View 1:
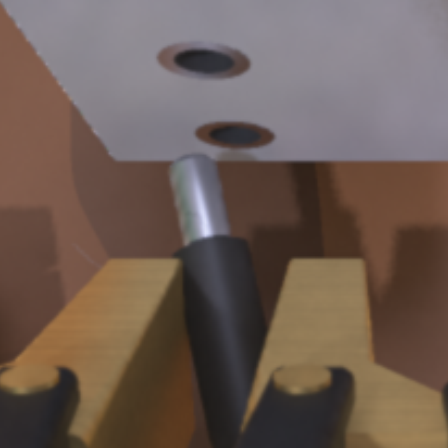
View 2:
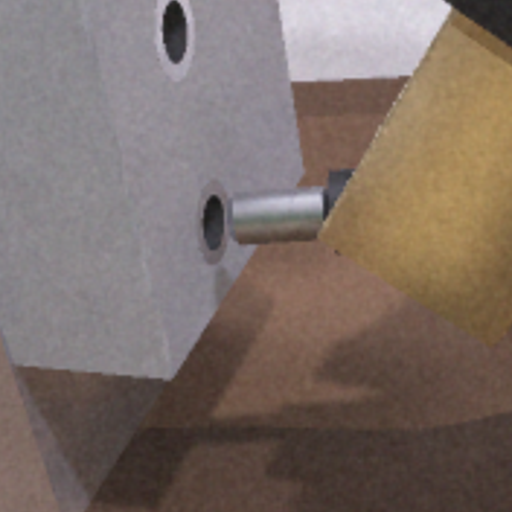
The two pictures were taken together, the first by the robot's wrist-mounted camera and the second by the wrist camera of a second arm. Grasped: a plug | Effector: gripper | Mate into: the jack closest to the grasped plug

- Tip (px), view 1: [191, 160]
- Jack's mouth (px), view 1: [235, 135]
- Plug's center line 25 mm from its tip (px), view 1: [236, 371]
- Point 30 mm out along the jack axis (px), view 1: [225, 389]
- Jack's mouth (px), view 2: [213, 222]
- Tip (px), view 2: [230, 219]
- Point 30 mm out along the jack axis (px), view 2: [478, 240]
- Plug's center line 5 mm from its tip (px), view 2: [277, 216]
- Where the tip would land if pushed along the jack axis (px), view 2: [193, 217]
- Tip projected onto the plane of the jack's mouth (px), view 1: [192, 125]
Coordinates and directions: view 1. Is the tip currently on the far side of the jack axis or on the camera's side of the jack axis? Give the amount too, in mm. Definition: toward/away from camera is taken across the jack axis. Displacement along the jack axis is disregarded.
Camera's side, 2 mm
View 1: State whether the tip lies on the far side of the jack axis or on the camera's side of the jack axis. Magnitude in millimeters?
Camera's side, 2 mm
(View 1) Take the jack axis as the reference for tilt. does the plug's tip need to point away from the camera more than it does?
no
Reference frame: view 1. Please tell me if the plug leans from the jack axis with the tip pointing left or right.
Left
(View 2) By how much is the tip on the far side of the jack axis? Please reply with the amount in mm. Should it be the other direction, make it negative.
-5
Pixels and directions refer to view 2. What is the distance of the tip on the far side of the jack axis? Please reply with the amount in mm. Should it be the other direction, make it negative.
-5
